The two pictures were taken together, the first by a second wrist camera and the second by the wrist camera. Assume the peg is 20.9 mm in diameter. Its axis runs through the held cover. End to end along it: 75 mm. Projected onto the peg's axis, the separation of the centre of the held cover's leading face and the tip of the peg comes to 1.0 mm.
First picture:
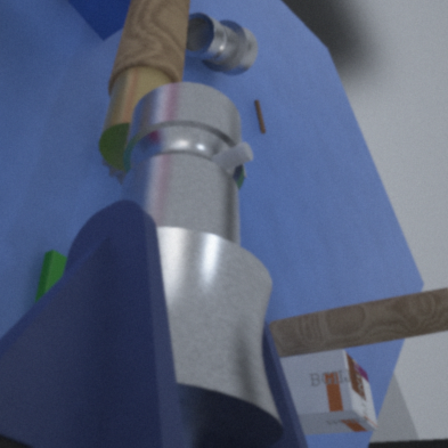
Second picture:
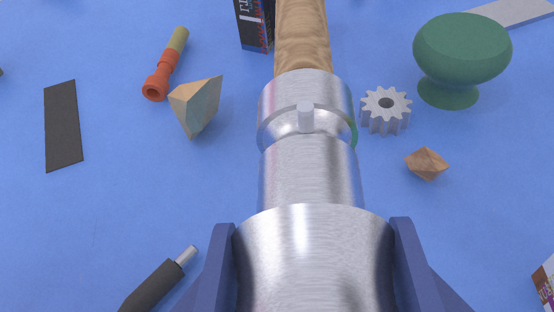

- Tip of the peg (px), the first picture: [133, 149]
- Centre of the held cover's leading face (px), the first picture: [185, 126]
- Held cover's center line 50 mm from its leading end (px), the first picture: [171, 290]
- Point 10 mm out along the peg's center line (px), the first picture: [128, 174]
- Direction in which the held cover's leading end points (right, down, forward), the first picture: [0.13, -0.74, 0.66]
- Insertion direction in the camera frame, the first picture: [0.13, -0.74, 0.66]
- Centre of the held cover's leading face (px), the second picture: [305, 105]
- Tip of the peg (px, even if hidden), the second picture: [306, 141]
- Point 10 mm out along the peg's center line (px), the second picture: [307, 163]
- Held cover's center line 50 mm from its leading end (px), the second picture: [312, 251]
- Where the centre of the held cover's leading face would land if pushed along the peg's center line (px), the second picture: [305, 103]
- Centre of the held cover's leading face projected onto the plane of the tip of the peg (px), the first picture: [185, 124]
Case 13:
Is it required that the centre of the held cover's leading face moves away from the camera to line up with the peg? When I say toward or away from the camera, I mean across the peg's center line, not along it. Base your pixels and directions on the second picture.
Yes
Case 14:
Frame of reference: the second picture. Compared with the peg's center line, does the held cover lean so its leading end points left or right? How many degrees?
0°
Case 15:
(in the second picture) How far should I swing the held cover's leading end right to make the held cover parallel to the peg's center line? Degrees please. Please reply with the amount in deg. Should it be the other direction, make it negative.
0
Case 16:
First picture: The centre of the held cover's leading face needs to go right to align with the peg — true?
No
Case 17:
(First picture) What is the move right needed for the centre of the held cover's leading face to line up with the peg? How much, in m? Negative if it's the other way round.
-0.0136
